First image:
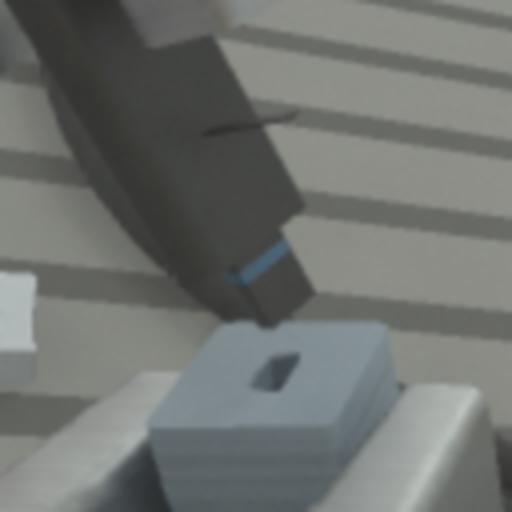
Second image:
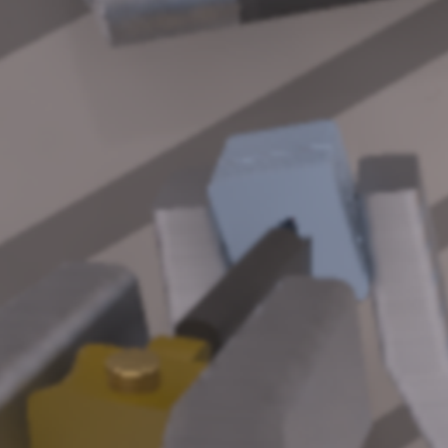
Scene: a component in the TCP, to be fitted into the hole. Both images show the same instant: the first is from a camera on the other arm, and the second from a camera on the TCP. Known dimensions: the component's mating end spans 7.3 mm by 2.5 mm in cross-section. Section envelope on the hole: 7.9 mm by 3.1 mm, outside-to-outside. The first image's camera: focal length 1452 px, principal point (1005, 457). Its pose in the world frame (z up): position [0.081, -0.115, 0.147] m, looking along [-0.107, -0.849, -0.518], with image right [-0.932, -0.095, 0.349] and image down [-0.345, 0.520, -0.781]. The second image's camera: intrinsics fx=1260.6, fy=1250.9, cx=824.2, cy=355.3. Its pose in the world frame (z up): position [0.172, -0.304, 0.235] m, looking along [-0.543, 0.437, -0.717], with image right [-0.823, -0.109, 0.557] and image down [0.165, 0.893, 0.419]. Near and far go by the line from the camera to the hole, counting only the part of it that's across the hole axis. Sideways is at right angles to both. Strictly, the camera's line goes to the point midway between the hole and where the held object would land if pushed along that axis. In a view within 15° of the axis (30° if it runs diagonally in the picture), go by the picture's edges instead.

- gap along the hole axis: 0.0062 m
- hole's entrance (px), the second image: (290, 244)
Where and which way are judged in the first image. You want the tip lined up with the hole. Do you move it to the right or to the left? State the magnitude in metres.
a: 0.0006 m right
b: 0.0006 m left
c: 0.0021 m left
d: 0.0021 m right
c
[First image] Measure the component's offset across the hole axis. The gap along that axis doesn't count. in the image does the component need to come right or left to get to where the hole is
left
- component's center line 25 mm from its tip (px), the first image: (138, 59)
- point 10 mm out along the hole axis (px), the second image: (285, 270)
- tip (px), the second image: (303, 256)
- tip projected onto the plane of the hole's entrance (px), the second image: (306, 240)
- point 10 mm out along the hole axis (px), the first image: (252, 276)
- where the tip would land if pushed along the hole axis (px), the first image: (298, 371)
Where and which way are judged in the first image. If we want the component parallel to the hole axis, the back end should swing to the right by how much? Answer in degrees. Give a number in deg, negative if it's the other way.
16
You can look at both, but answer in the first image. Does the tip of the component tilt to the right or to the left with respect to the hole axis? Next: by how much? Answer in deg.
right, 16°
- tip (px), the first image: (285, 313)
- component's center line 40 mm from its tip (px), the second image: (173, 406)
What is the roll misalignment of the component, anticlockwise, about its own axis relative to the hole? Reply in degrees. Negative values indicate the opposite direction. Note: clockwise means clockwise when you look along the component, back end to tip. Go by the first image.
-18
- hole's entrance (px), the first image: (274, 371)
